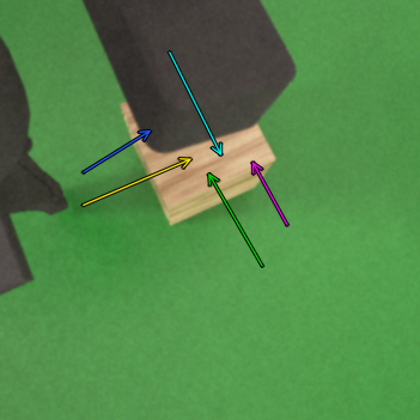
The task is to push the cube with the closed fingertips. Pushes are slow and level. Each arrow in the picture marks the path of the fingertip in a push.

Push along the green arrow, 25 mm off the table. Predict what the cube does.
It slides along with almost no turn.
